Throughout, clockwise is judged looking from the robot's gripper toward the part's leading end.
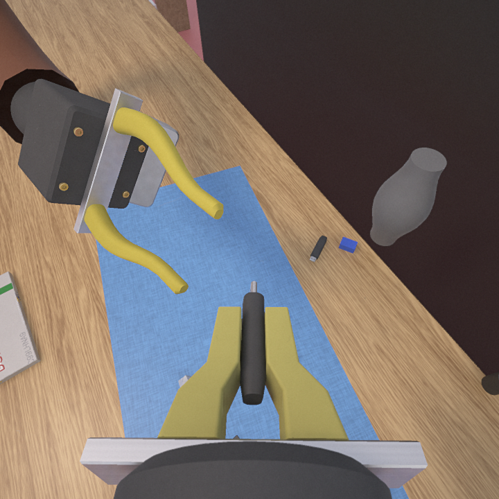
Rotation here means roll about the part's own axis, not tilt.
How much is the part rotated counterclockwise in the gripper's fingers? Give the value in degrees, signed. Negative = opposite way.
-7
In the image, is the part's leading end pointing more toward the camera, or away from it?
Away
